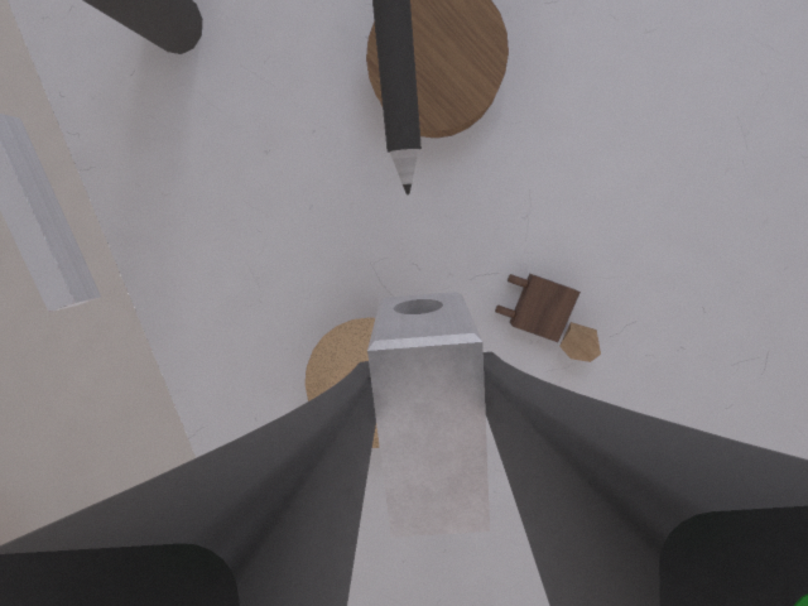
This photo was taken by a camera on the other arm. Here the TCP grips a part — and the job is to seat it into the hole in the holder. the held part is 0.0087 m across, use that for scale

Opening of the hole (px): (418, 306)
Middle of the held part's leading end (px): (408, 194)
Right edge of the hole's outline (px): (442, 304)
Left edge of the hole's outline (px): (393, 308)
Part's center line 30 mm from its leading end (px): (396, 65)
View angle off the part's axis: 88 degrees
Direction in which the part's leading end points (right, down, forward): [0.09, 0.95, 0.29]
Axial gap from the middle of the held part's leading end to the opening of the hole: 28.1 mm
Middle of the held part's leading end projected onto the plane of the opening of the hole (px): (416, 298)
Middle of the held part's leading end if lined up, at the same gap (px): (408, 195)
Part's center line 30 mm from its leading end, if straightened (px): (396, 65)

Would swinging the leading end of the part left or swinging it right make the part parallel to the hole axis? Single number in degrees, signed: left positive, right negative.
0

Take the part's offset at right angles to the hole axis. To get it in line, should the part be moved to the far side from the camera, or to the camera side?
To the camera side, 7.7 mm.

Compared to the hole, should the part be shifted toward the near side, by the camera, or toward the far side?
Toward the near side, 7.7 mm.
